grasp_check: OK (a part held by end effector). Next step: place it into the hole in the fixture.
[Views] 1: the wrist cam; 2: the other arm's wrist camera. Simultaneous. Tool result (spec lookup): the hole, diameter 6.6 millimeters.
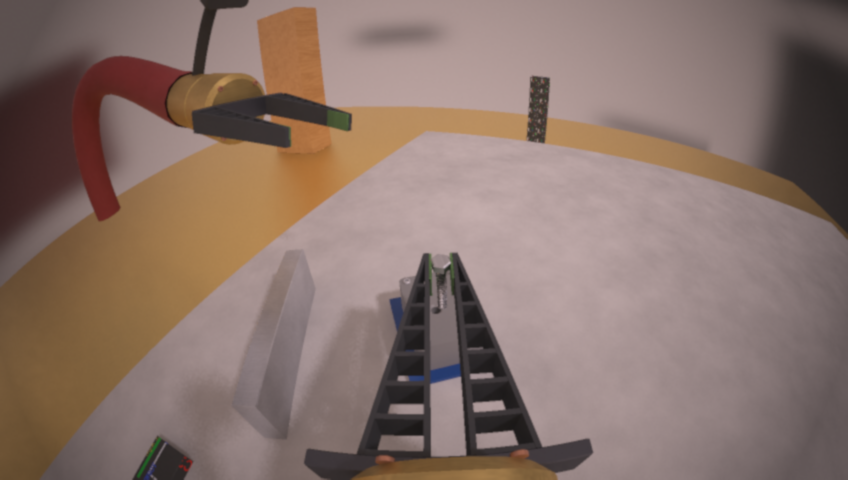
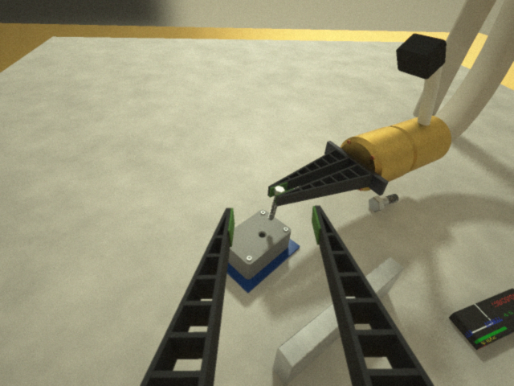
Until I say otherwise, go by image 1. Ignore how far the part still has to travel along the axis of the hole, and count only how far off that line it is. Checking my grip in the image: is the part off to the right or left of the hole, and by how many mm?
Right, 4 mm
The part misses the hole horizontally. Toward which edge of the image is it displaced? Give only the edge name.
right
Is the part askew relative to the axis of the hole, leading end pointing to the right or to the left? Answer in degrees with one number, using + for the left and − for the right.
-1
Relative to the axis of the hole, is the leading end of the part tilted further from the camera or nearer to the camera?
Further
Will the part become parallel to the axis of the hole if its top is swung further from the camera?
Yes
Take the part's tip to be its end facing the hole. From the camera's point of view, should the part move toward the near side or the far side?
Toward the far side.
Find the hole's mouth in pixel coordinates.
(435, 309)
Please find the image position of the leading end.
(442, 305)
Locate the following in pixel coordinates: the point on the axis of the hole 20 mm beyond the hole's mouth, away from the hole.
(435, 286)
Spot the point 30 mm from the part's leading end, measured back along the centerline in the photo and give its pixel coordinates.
(441, 272)
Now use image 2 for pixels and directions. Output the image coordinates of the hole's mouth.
(262, 234)
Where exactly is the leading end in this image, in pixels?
(270, 218)
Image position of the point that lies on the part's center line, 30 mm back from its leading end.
(277, 196)
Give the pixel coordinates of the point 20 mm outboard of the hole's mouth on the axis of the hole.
(263, 221)
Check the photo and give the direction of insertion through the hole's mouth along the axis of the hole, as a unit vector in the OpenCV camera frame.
[-0.05, 0.75, 0.66]
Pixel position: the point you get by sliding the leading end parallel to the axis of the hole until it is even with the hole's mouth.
(269, 228)
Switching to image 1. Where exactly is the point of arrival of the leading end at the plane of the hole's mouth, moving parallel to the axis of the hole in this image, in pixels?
(442, 321)
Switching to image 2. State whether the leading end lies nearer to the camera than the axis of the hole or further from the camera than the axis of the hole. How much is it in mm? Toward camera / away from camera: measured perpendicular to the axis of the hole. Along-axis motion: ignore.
Further, 10 mm
